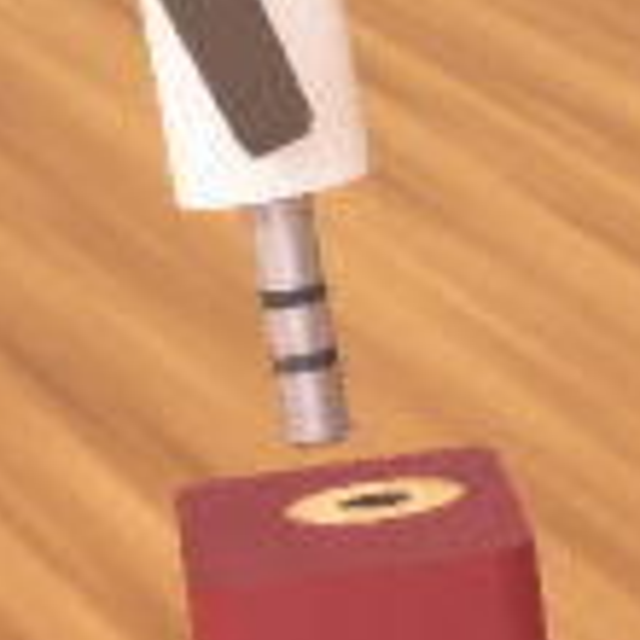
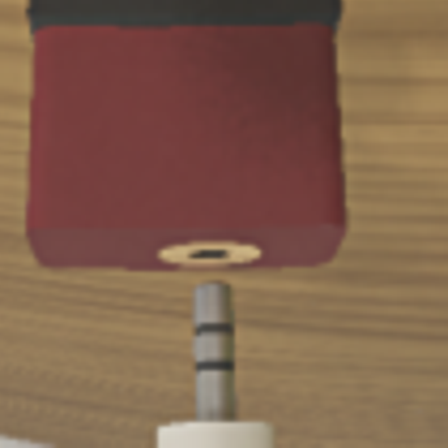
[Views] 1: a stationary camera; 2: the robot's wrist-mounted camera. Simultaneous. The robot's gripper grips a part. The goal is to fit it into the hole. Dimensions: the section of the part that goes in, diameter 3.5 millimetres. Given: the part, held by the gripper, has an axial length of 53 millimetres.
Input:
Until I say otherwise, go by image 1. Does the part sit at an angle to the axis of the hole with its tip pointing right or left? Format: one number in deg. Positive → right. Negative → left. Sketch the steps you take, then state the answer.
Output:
Tip at (320, 444)
10 mm back along its center line: (287, 259)
If it were straight, that would be at (295, 258)
The difference has a component of 7.8 px left
At about 19.04 px/mm, that's 7.8 / 19.04 = 0.4 mm
Its back end leans asin(0.4 / 10) = 2° that way, so its tip points right
So: 2

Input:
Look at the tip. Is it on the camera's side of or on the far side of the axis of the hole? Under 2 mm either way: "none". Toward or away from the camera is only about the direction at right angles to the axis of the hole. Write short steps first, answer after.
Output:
Image 1: tip at (320, 444), hole at (375, 501)
Image 2: tip at (213, 283), hole at (209, 254)
Let g be the gap along the axis, d the offset away from image 1's camera, and s the offset to the right in image 1
s ≈ -2.5 mm
In image 1 it looks 3.4 mm out along the axis: 0.98 g + 0.2 d = 3.4
In image 2 it looks 0.3 mm across the axis (right is positive): 1.0 d - 0.06 s = 0.3
Solving: g = 3.4 mm, d = 0.2 mm
So: none

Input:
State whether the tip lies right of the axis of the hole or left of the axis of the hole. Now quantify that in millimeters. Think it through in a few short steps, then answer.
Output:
Tip at (320, 444), hole at (375, 501)
Gap along the axis ≈ 3.4 mm
Pushed straight in, it lands at (329, 507)
Its miss has a component of 46.3 px left
Scale that way ≈ 18.89 px/mm
Offset = 46.3 / 18.89 = 2.5 mm
So: left, 2.5 mm

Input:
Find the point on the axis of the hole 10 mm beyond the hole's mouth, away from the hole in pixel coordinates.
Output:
(350, 316)

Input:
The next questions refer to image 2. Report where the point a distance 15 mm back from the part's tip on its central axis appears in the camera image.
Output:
(216, 440)

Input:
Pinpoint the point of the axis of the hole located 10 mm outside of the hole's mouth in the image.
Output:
(211, 355)

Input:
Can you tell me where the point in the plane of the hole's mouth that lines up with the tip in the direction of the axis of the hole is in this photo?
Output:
(212, 248)
